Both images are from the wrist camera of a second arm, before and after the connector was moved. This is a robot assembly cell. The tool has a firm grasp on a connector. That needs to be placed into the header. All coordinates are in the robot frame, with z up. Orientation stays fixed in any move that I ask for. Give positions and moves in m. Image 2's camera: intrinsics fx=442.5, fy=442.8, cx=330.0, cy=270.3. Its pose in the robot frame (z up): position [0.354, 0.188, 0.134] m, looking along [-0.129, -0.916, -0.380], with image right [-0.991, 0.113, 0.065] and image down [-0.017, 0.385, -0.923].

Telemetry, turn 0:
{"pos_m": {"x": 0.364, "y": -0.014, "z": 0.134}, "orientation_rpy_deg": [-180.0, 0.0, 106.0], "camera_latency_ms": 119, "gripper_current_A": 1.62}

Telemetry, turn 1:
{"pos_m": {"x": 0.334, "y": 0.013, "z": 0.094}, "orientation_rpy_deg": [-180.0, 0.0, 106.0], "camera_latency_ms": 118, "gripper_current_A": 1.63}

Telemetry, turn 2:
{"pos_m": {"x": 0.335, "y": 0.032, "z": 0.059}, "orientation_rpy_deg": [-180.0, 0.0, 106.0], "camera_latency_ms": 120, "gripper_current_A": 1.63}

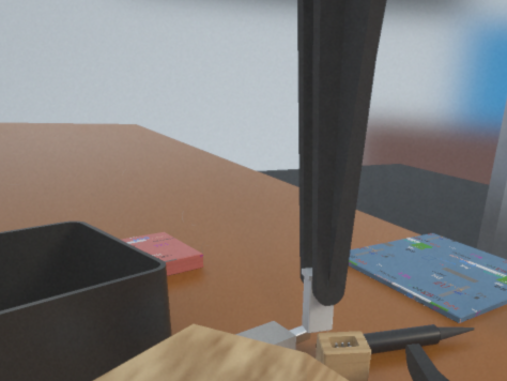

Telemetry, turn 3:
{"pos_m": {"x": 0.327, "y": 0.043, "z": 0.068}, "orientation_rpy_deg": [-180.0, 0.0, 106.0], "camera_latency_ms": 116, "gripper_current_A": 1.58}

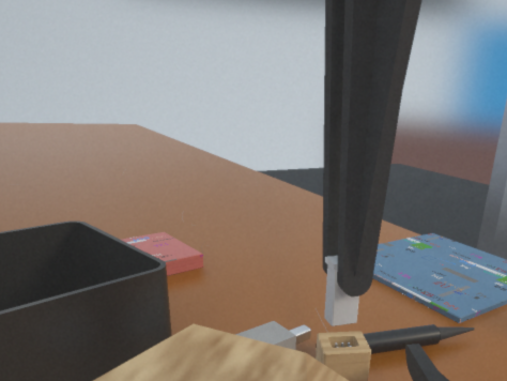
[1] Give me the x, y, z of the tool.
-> {"x": 0.327, "y": 0.043, "z": 0.068}
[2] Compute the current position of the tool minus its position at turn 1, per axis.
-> {"x": -0.007, "y": 0.030, "z": -0.026}
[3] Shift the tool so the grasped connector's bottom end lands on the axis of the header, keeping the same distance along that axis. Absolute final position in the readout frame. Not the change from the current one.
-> {"x": 0.325, "y": 0.043, "z": 0.068}
